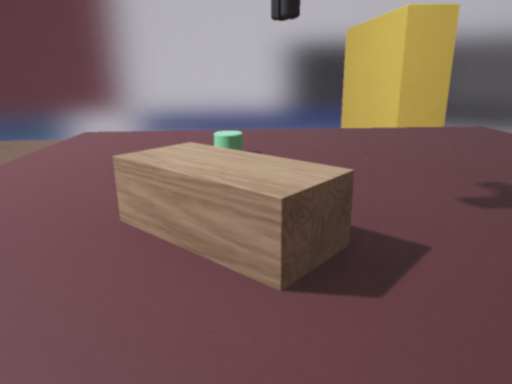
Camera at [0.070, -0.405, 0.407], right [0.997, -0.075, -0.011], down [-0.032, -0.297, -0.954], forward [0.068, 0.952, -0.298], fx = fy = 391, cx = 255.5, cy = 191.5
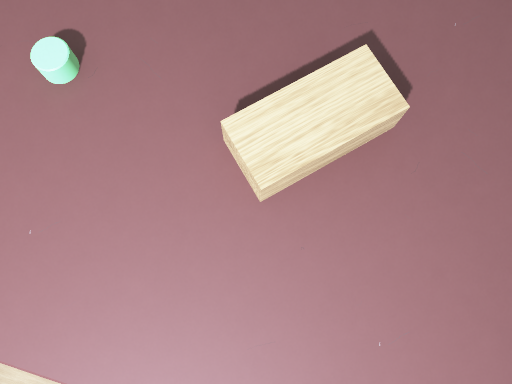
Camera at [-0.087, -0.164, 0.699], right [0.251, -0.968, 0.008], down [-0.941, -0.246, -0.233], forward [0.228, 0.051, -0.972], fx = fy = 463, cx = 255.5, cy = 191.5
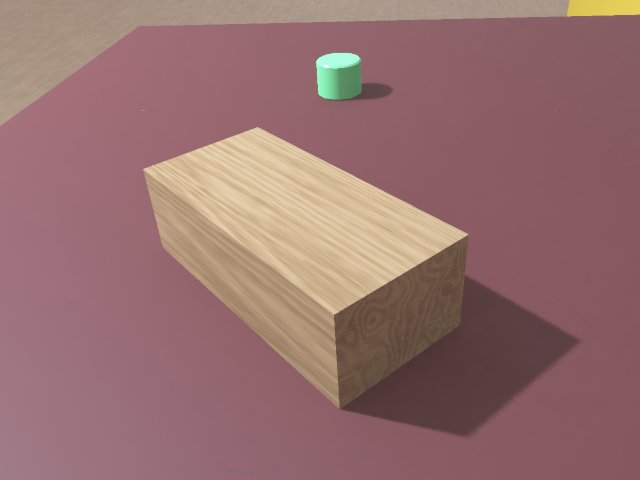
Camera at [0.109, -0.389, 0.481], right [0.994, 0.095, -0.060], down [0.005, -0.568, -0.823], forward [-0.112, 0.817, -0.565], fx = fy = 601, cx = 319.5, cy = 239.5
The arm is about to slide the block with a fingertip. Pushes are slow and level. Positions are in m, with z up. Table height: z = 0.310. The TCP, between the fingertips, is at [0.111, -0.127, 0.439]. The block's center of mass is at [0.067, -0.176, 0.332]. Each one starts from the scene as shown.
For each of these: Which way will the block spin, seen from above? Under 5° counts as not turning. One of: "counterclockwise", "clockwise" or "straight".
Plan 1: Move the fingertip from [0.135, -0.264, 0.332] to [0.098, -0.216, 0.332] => straight
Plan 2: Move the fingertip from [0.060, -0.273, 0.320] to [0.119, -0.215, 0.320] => counterclockwise
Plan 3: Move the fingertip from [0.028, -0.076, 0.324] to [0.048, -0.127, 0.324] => straight
